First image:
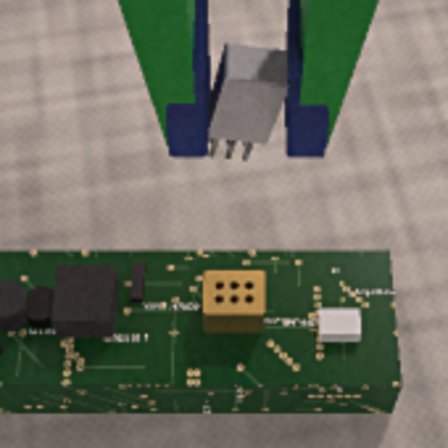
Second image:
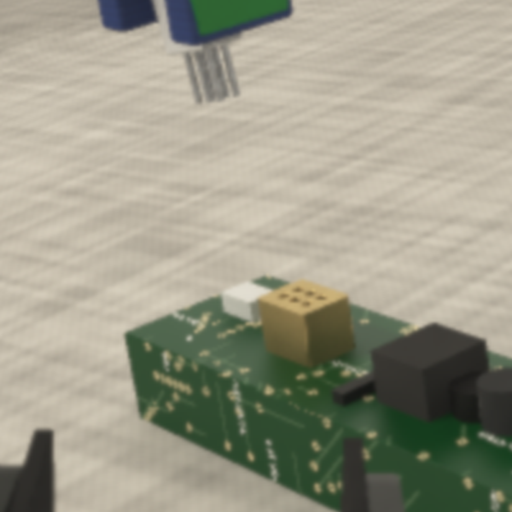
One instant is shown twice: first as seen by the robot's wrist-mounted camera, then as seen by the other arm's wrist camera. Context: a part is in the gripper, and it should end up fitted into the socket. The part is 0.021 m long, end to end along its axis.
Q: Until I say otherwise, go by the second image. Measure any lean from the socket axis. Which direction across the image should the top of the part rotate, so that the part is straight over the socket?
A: Right

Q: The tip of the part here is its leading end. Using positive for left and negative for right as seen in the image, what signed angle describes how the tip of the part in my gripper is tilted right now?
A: -5°

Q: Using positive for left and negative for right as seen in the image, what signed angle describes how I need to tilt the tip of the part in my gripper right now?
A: 5°

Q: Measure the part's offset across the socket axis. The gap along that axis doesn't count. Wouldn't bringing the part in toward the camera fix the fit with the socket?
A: No

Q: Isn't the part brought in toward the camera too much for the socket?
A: Yes

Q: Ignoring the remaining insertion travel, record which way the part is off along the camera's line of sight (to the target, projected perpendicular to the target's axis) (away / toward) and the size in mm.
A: Toward, 5.4 mm

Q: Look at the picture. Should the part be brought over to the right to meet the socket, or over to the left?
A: right

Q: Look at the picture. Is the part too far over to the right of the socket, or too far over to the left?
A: left

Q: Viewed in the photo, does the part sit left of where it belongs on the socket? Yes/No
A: Yes

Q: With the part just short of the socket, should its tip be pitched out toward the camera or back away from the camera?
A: Back away from the camera

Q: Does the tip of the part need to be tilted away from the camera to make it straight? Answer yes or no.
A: yes

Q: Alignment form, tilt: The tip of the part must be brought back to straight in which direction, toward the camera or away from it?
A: The tip must be brought back 10° away from the camera.
